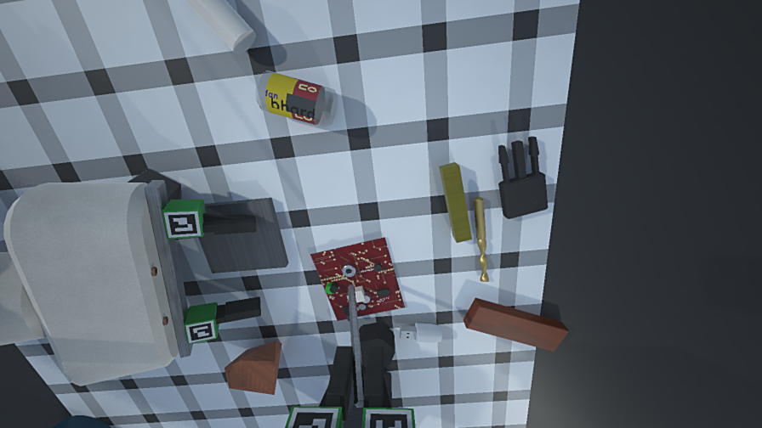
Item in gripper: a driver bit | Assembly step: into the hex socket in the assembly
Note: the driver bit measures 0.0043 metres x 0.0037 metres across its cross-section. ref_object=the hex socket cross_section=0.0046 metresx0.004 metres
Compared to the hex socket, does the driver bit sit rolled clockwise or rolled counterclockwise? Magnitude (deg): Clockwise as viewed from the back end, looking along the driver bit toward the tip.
Hard to tell from this view: somewhere between 49° clockwise and 5° clockwise. I'd look again from closer, or from another side.
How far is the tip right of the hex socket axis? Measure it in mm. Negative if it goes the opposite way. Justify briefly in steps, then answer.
Tip at x=351, y=287, hex socket at x=348, y=271
Gap along the axis ≈ 16.7 mm
Pushed straight in, it lands at x=354, y=272
Its miss has a component of 5.4 px right
Scale that way ≈ 1.45 px/mm
Offset = 5.4 / 1.45 = 3.7 mm
Answer: 3.7
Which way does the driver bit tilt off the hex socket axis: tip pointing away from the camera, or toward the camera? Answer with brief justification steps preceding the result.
If it were straight, the driver bit would be seen about 37° from end-on
It's seen about 34° from end-on
Its back end leans 37 - 34 = 3° toward the camera, so its tip points away from the camera
Answer: away
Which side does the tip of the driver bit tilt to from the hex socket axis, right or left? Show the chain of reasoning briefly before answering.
Tip at x=351, y=287
50 mm back along its center line: x=356, y=349
If it were straight, that would be at x=338, y=354
The difference has a component of 16.0 px right
At about 2.17 px/mm, that's 16.0 / 2.17 = 7.4 mm
Its back end leans asin(7.4 / 50) = 9° that way, so its tip points left
Answer: left
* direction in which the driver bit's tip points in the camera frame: [-0.15, -0.32, 0.93]
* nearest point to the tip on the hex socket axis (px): x=345, y=286
